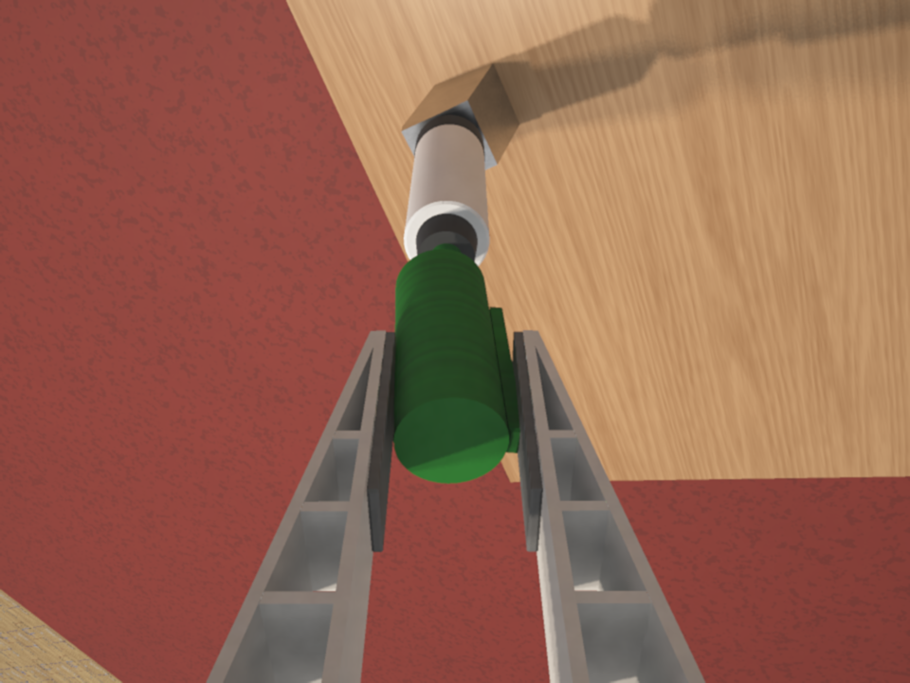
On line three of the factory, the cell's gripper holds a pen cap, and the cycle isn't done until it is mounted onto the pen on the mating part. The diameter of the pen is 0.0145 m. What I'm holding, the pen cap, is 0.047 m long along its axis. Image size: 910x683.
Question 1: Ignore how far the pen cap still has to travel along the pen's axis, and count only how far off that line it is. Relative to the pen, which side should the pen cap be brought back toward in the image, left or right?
Right
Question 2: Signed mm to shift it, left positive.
-1.0 mm
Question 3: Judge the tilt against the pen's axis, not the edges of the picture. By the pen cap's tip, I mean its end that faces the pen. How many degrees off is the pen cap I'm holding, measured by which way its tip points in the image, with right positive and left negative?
-3°
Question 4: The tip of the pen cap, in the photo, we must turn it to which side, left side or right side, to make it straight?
right
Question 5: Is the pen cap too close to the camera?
Yes.
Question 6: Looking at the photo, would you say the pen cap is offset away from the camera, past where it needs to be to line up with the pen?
No
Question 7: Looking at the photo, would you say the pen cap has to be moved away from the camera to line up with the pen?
Yes
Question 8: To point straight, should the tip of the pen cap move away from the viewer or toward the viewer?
away
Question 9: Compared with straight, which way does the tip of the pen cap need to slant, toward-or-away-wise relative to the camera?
Away from the camera
